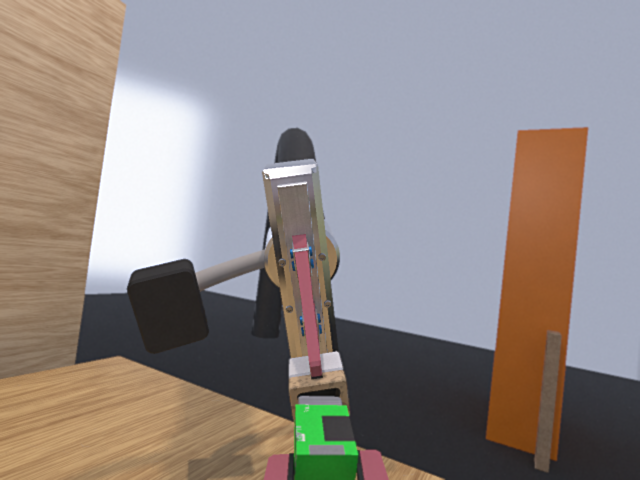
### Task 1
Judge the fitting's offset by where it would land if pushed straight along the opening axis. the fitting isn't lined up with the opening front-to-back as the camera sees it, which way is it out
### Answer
forward, toward the camera
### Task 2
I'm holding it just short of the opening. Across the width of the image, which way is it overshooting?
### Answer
To the left.
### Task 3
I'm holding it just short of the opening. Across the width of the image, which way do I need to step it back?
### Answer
To the right.
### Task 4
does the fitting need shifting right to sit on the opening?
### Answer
yes
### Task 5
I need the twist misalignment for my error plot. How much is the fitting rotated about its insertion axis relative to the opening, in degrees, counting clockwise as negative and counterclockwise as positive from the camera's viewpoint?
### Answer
-10.9°
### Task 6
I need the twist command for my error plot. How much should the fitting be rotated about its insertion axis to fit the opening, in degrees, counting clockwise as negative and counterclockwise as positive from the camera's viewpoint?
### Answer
10.9°
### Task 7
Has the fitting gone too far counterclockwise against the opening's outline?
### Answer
No
